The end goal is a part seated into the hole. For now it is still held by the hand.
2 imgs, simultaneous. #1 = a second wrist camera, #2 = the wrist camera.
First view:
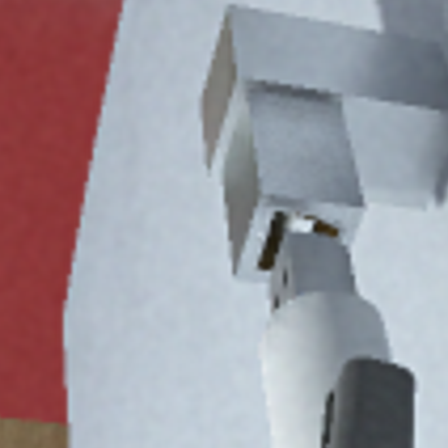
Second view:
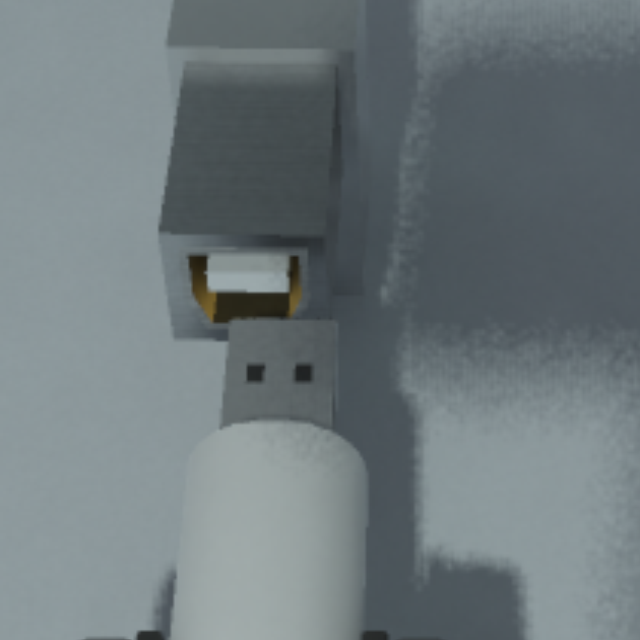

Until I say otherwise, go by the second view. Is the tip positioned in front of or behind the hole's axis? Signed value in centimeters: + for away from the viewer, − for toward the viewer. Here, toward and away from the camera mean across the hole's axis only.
-0.1
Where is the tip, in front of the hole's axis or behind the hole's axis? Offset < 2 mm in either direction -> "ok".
ok
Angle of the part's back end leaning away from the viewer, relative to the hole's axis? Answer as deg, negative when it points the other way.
-1
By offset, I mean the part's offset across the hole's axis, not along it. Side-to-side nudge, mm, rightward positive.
-3 mm
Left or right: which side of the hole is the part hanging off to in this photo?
right
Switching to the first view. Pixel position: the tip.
[308, 260]
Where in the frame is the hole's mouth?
[298, 244]
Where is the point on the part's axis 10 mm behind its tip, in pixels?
[319, 322]
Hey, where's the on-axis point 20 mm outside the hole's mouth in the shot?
[320, 370]
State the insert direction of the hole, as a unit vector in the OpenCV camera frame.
[-0.20, -0.66, 0.73]
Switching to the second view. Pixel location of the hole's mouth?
[246, 289]
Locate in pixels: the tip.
[285, 349]
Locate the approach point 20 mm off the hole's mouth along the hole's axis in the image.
[224, 488]
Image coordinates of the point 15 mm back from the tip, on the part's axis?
[275, 503]
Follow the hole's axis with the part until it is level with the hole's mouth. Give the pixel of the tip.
[291, 284]
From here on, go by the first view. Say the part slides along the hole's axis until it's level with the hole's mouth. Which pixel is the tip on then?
[301, 219]
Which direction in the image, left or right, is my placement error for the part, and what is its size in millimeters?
Right, 1 mm
